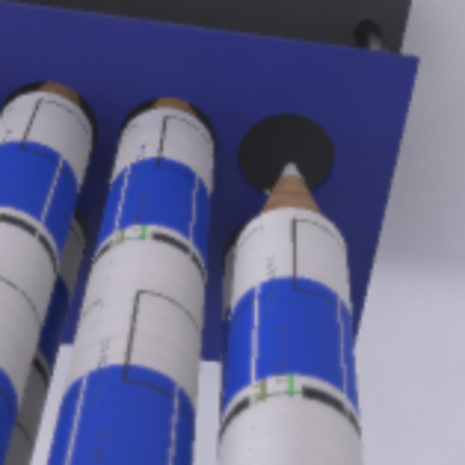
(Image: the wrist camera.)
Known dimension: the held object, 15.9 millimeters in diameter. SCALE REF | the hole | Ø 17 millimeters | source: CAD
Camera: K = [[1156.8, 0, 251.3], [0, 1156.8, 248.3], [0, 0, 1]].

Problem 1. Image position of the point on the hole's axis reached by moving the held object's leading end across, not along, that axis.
(287, 182)
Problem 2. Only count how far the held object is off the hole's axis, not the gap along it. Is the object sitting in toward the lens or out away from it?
in
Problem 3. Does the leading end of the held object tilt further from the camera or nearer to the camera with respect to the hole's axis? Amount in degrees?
1 deg further
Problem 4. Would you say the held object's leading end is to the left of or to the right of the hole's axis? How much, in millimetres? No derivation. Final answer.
1 mm right
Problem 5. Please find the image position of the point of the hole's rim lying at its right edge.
(335, 155)
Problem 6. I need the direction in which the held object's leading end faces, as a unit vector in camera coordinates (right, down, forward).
[0.03, -0.50, 0.87]
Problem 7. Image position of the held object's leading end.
(290, 168)
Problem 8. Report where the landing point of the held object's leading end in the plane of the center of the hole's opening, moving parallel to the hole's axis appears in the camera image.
(289, 144)
